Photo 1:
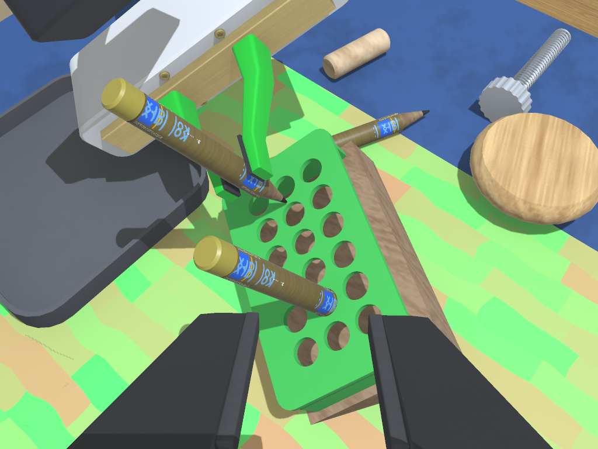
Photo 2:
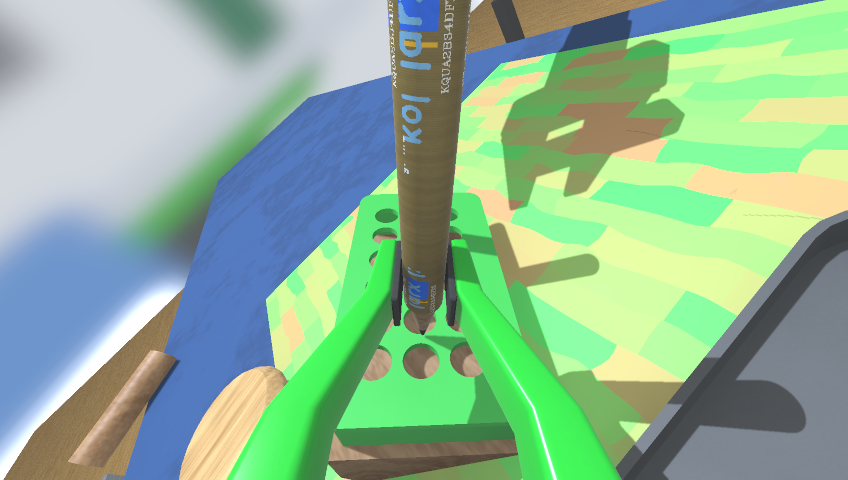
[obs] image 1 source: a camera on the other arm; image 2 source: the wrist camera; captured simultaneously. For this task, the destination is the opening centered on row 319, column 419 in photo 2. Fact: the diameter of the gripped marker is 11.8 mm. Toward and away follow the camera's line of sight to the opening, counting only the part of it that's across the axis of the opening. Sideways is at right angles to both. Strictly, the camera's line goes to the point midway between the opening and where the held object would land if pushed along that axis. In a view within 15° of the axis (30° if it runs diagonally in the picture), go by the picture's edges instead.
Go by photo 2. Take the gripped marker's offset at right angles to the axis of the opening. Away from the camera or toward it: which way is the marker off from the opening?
toward
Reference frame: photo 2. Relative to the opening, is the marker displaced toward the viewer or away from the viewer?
Toward the viewer
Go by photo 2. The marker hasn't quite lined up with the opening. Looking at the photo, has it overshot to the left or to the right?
It has overshot to the right.
